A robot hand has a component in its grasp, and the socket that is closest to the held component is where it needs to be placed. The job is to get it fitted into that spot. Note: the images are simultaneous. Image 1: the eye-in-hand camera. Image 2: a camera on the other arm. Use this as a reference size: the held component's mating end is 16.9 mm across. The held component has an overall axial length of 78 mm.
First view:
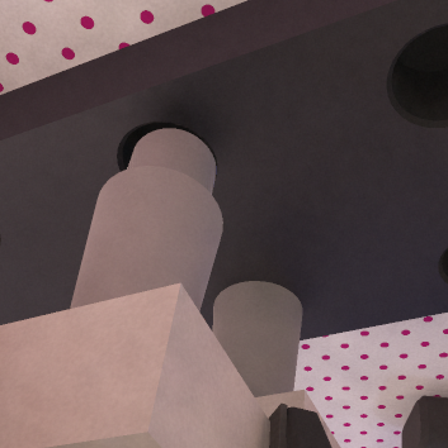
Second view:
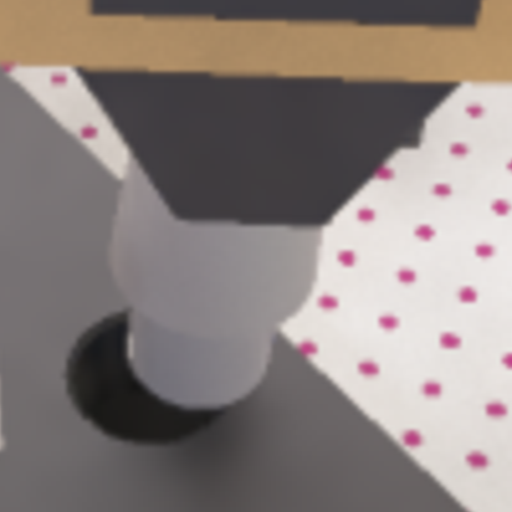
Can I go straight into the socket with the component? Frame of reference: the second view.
Not yet. Tilt the component's back end 3° to the left and 3° nearer to the camera, pivoting on its tip. Move the component 6 mm to the left and 1 mm further from the camera. Then slide it straight in.
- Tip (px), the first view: [174, 163]
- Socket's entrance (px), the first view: [167, 164]
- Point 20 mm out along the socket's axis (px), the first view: [153, 232]
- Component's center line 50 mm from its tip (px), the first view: [123, 356]
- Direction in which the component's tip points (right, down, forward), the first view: [0.10, -0.77, 0.63]
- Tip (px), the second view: [197, 355]
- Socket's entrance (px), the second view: [149, 374]
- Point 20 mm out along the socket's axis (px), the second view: [154, 272]
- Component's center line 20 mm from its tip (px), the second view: [216, 242]
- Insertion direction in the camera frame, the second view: [0.04, 0.57, 0.82]
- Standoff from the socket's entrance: 6 mm
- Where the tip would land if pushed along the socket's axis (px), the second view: [194, 383]
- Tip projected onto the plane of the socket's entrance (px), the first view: [178, 145]

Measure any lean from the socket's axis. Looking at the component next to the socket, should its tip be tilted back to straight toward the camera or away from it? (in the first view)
Its tip should be tilted back toward the camera.

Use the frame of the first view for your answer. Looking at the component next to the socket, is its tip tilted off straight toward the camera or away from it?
Its tip is tilted off away from the camera.

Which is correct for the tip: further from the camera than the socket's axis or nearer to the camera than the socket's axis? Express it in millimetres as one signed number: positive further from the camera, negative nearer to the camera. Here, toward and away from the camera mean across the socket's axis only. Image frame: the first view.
-5

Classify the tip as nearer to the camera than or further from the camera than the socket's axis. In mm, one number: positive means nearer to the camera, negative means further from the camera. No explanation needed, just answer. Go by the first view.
+5
